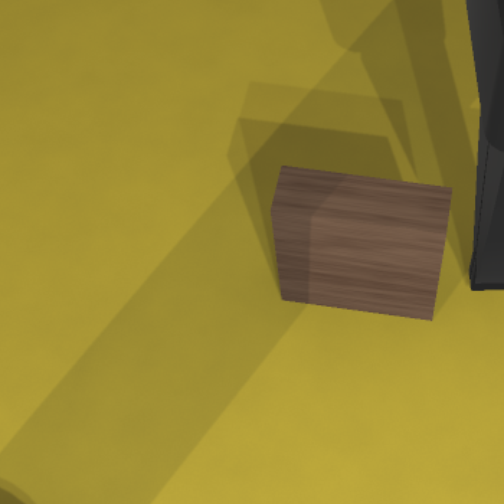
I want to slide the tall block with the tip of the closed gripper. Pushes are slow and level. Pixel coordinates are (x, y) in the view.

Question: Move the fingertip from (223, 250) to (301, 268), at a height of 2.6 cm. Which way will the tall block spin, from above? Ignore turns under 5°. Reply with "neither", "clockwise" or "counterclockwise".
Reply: counterclockwise
